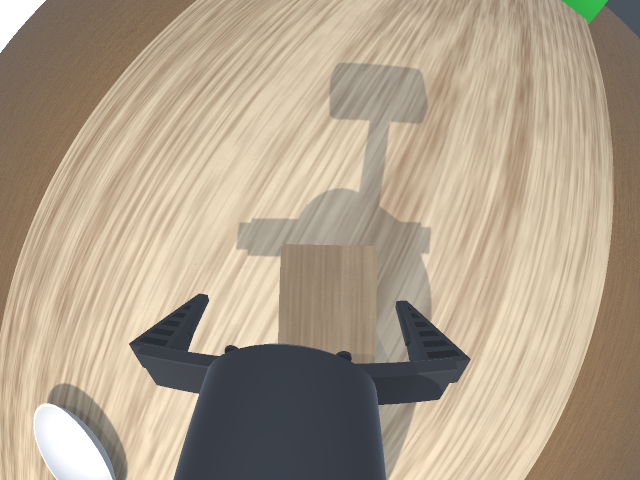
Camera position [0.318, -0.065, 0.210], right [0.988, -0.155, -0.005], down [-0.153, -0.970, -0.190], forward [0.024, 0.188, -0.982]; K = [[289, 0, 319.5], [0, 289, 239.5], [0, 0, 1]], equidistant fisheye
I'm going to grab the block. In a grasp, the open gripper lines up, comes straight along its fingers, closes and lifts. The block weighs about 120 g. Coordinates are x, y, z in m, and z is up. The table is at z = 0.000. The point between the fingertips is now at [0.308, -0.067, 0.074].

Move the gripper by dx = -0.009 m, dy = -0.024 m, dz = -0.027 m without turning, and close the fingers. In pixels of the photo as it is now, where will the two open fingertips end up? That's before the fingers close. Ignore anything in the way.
[218, 339] and [375, 345]

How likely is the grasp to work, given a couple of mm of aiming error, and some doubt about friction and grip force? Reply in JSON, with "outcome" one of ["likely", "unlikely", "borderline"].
{"outcome": "likely"}
